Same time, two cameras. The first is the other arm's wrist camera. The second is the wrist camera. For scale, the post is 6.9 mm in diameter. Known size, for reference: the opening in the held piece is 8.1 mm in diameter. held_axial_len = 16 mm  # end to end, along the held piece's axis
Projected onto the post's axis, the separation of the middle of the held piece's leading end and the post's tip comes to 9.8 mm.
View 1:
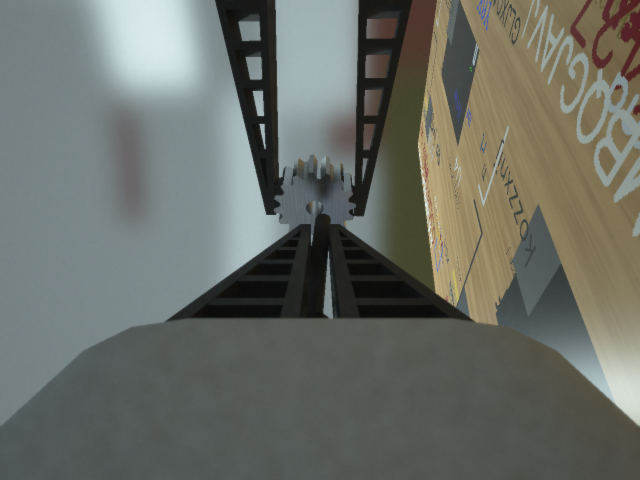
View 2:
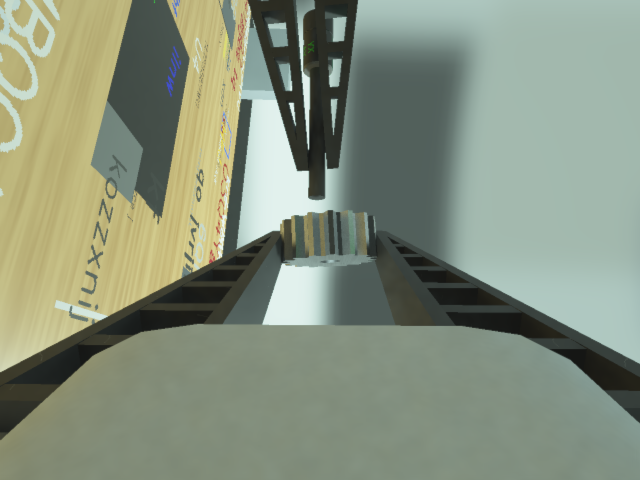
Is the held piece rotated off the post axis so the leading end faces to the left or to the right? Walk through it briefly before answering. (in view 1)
Leading end at (314, 208)
10 mm back along its center line: (315, 196)
If it were straight, that would be at (316, 195)
The difference has a component of 1.2 px to the left
At about 2.09 px/mm, that's 1.2 / 2.09 = 0.6 mm
Its back end leans asin(0.6 / 10) = 3° that way, so its leading end points to the right
Answer: Right
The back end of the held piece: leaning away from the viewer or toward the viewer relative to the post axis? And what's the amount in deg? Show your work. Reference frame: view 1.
Leading end at (314, 208)
10 mm back along its center line: (315, 196)
If it were straight, that would be at (316, 195)
The difference has a component of 0.2 px away from the viewer
At about 1.74 px/mm, that's 0.2 / 1.74 = 0.1 mm
Its back end leans asin(0.1 / 10) = 1° that way, so its leading end points toward the viewer
Answer: Away, 1 deg
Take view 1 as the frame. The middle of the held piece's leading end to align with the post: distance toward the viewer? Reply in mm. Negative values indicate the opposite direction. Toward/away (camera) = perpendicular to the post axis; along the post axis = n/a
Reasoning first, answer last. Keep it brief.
View 1: leading end at (314, 208), post at (323, 219)
View 2: leading end at (327, 222), post at (316, 197)
Let g be the gap along the axis, d the offset away from view 1's camera, and s the offset to the right in view 1
s ≈ -4.3 mm
In view 1 it looks 4.9 mm out along the axis: 0.61 g - 0.79 d - 0.02 s = 4.9
In view 2 it looks 9.6 mm out along the axis: 0.96 g + 0.28 d + 0.05 s = 9.6
Solving: g = 9.8 mm, d = 1.5 mm
Answer: 1.5
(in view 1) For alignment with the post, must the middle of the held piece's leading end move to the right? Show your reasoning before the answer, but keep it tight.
Leading end at (314, 208), post at (323, 219)
Gap along the axis ≈ 9.8 mm
Pushed straight on, it lands at (313, 221)
Its miss has a component of 9.7 px to the left
Scale that way ≈ 2.28 px/mm
Offset = 9.7 / 2.28 = 4.3 mm
Answer: Yes
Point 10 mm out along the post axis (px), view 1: (324, 206)
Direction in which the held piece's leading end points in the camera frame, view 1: [-0.01, 0.64, -0.77]
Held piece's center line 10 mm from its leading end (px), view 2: (328, 247)
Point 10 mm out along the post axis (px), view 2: (316, 222)
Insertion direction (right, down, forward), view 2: [0.01, -0.98, 0.18]
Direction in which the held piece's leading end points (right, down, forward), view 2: [-0.05, -0.98, 0.18]
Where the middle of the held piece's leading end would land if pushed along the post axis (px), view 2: (327, 198)
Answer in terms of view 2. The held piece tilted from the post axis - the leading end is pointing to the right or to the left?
Left
